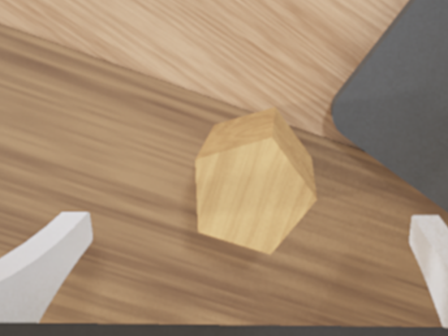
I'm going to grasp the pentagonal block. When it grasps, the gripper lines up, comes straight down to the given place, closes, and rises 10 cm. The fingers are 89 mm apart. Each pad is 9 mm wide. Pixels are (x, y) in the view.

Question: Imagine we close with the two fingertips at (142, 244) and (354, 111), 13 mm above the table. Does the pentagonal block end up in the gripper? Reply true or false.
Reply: true
